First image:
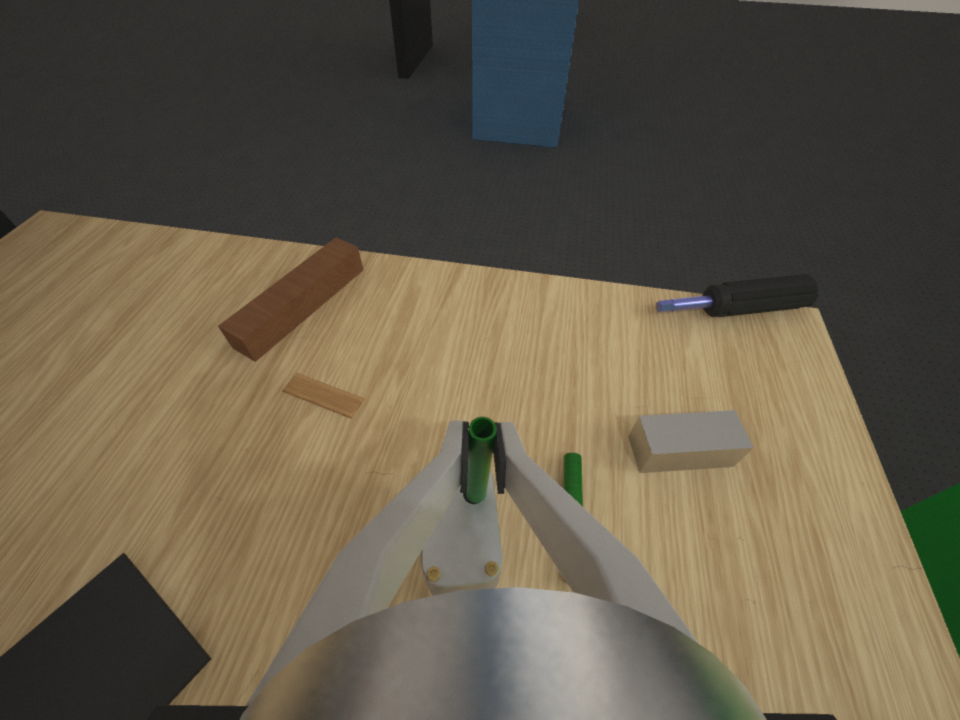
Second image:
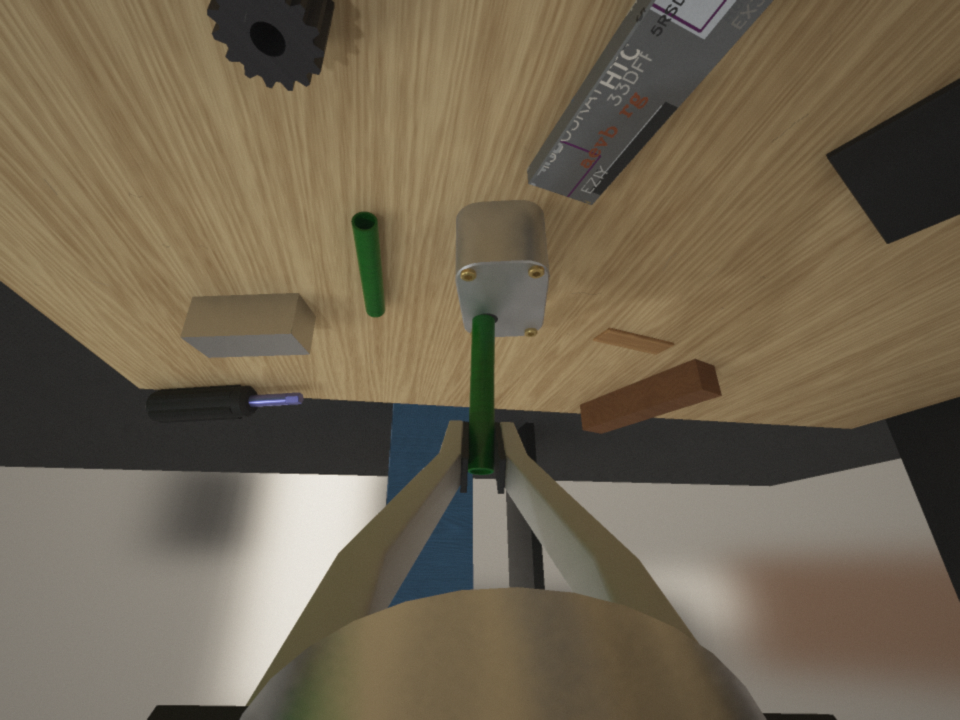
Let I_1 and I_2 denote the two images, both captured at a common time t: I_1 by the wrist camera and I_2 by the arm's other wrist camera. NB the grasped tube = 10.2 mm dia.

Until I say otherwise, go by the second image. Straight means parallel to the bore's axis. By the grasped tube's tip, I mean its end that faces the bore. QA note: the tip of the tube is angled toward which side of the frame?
Right
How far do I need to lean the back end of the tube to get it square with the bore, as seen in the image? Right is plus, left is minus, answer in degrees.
1.7°
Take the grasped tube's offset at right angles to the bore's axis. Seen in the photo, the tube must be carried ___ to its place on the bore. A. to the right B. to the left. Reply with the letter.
A
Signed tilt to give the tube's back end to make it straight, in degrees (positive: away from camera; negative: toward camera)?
+2.4°
